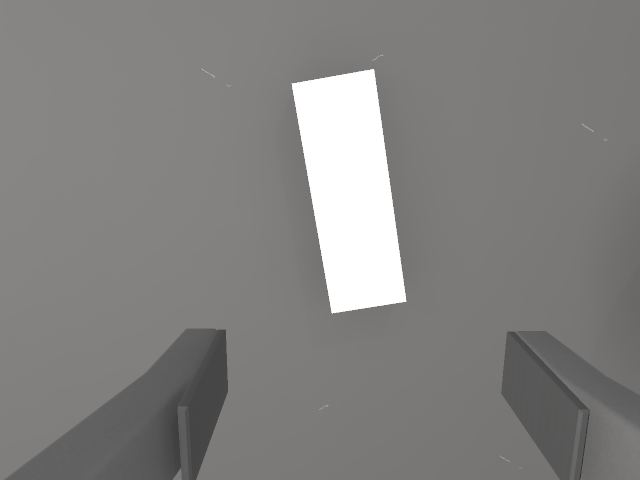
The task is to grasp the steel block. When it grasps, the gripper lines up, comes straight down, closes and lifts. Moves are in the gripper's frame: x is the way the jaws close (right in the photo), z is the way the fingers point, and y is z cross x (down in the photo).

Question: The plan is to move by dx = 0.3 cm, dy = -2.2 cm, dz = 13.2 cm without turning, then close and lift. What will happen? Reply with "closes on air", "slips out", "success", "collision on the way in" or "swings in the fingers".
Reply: success

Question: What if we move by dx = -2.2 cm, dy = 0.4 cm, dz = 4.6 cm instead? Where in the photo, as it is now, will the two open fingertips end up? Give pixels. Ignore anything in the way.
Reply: [186, 305] and [382, 306]

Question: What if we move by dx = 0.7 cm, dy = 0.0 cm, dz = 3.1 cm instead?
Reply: [272, 310] and [488, 312]

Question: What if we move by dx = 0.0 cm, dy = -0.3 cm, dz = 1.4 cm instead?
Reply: [237, 324] and [483, 326]

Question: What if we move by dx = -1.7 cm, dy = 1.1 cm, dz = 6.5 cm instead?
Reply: [214, 305] and [386, 306]

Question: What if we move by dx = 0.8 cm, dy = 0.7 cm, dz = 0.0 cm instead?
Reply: [264, 388] and [537, 390]
